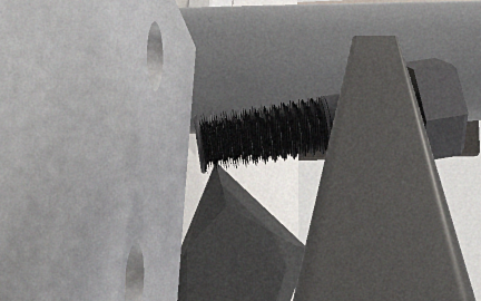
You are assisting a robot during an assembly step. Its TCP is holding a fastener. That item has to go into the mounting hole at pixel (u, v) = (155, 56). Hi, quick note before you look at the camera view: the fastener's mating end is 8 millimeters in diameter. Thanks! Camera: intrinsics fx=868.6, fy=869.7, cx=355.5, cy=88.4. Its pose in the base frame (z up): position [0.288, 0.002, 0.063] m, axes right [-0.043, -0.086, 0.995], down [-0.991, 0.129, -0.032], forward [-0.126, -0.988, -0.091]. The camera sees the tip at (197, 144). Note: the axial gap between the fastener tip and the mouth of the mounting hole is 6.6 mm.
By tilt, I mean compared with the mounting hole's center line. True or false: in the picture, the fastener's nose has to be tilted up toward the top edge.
True
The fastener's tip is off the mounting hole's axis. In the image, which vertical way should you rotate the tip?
Up
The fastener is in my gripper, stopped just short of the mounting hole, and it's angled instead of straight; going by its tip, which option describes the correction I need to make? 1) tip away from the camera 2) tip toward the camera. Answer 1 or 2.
1
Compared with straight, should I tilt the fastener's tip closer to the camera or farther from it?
Farther from the camera.
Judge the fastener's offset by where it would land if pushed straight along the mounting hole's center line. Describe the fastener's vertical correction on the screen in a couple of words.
Move it up
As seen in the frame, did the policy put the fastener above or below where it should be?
Below
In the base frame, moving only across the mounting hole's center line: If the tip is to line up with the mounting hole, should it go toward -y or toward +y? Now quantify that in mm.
-y, 6.3 mm
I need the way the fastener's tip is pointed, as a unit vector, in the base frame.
[-0.08, 0.29, -0.95]
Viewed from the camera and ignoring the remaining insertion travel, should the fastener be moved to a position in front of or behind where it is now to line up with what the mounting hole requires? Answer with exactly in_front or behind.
behind
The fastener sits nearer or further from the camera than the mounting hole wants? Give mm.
Nearer, 4.7 mm.
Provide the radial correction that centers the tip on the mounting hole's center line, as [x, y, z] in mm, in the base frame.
[10.9, -6.3, 0.0]
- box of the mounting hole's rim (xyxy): [146, 21, 163, 90]
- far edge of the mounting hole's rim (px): (163, 57)
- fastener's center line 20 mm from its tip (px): (347, 121)
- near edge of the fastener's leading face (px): (197, 145)
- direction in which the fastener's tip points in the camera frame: [-0.97, 0.14, -0.19]
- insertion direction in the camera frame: [-1.00, 0.00, 0.00]
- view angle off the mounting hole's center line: 77°
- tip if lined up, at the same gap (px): (203, 56)
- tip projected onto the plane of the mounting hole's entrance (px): (146, 144)
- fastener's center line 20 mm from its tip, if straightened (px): (351, 145)
